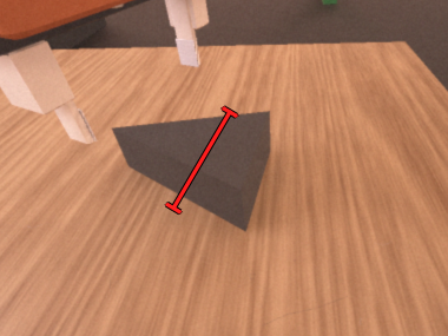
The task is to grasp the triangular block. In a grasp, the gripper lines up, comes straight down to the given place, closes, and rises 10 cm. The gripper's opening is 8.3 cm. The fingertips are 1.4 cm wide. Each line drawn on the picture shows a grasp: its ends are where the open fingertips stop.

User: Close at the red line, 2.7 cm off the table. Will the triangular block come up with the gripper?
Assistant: Yes
